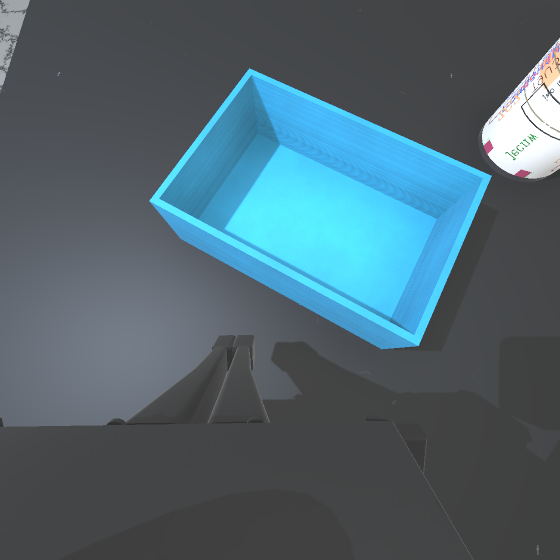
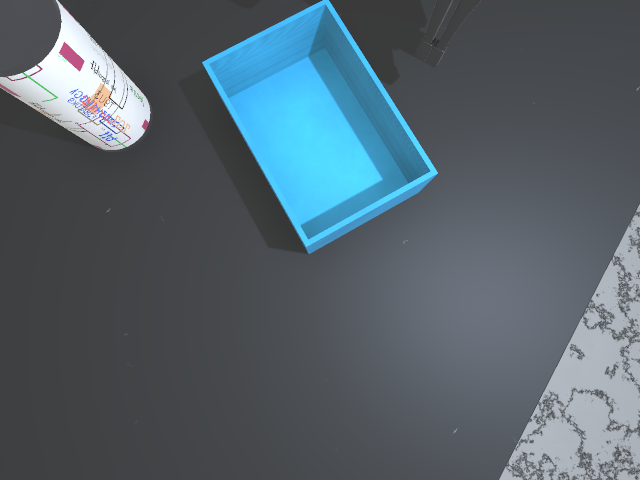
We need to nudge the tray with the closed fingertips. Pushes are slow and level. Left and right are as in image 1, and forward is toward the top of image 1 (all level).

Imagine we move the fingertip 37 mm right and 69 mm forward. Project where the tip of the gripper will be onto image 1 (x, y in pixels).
(303, 226)

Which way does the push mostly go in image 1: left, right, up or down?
up

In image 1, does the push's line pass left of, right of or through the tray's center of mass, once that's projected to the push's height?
Through it

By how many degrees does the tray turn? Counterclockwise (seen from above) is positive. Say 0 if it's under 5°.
0

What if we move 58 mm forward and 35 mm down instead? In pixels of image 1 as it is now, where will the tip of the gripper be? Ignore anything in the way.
(247, 263)

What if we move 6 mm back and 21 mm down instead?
(241, 358)
